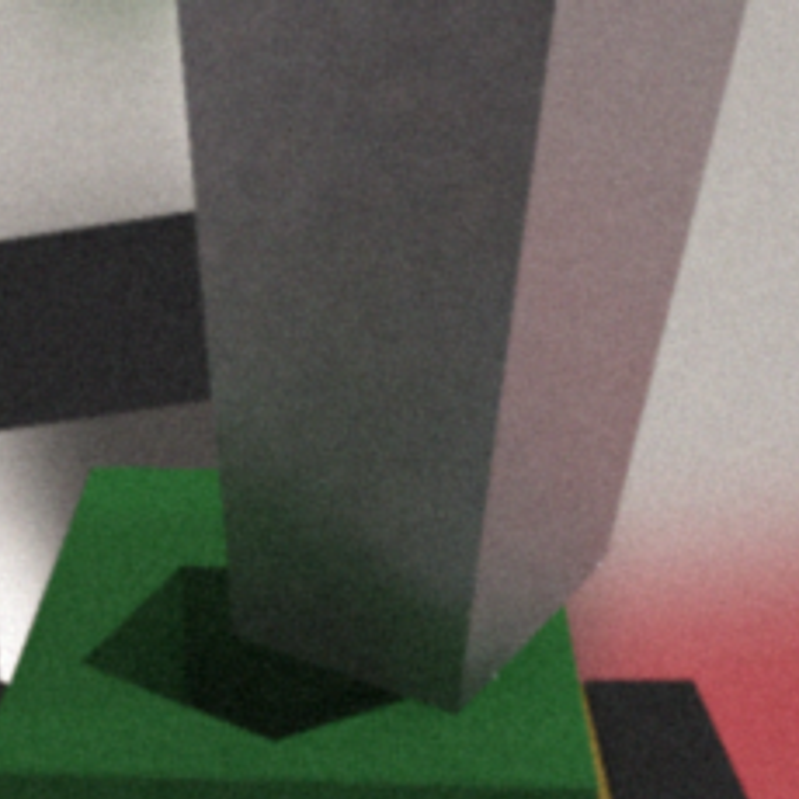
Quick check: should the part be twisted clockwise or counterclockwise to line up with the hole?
clockwise
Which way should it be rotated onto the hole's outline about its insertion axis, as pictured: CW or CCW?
CW
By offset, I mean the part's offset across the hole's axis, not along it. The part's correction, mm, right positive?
-7.7 mm
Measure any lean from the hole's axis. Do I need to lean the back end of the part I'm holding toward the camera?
No.
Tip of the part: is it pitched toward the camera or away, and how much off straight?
Away, 31.8°
